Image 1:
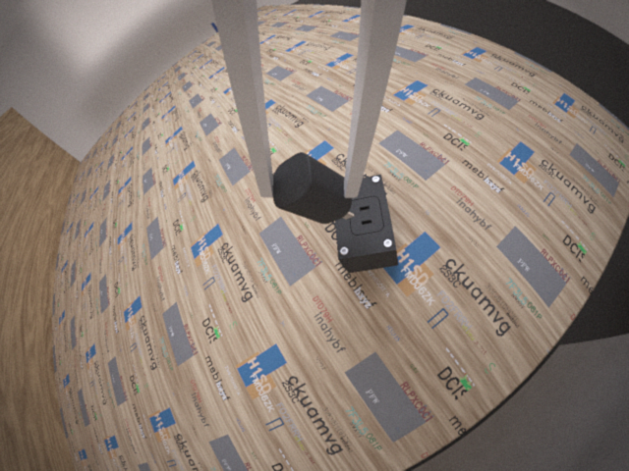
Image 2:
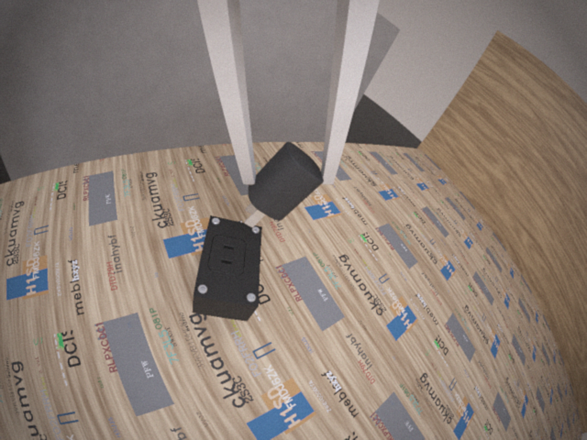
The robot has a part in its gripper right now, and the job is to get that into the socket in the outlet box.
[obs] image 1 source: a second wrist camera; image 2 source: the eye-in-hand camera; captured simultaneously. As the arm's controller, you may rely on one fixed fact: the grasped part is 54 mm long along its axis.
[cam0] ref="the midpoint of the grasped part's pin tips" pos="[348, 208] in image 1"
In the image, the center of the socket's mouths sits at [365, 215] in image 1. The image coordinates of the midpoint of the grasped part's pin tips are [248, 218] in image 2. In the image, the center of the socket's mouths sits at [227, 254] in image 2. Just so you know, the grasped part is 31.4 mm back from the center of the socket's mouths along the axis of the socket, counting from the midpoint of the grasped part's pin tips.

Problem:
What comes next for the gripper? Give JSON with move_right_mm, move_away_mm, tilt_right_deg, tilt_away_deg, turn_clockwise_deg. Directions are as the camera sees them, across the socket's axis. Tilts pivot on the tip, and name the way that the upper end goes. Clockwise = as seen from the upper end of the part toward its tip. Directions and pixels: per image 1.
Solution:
{"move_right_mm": 9.4, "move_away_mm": 8.8, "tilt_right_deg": 23, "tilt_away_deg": 3, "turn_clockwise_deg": 0}
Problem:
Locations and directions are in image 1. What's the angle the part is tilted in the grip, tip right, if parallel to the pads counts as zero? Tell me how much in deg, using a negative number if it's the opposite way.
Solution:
41.7
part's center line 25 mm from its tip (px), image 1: [325, 196]
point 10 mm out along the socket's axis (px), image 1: [363, 208]
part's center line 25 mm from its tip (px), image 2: [272, 193]
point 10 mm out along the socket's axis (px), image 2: [229, 246]
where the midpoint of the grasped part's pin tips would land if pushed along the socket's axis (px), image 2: [238, 244]
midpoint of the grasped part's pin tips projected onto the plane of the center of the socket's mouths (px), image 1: [357, 228]
